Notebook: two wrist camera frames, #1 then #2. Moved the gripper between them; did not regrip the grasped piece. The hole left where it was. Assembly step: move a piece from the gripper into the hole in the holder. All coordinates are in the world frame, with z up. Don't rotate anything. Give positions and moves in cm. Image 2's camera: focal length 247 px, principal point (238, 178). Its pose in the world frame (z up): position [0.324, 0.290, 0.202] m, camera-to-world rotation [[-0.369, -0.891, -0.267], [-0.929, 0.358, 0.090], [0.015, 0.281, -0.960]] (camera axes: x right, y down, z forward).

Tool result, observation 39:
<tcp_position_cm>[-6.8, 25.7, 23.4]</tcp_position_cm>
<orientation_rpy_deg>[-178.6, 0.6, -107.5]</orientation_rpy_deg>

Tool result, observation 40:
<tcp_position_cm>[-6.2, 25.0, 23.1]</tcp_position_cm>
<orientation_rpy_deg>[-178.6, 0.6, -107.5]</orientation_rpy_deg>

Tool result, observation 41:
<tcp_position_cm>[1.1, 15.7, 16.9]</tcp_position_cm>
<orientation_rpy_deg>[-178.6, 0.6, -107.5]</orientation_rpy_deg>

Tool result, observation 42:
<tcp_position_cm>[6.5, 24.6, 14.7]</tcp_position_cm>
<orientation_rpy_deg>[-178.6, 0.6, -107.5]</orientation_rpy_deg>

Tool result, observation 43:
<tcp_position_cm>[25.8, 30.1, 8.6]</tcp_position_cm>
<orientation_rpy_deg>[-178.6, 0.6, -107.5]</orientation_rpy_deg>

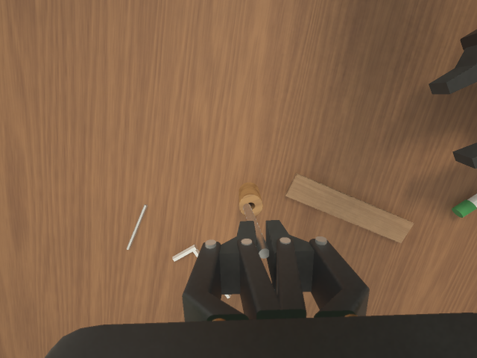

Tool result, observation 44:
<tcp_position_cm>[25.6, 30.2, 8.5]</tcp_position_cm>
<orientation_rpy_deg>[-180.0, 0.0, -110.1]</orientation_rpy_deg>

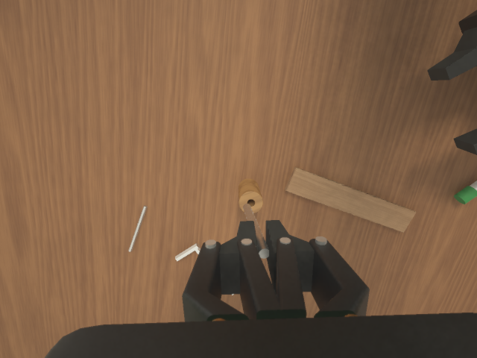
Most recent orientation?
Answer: [-180.0, 0.0, -110.1]
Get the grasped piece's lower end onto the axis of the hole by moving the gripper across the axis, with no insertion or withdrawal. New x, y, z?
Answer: [25.4, 29.9, 8.5]
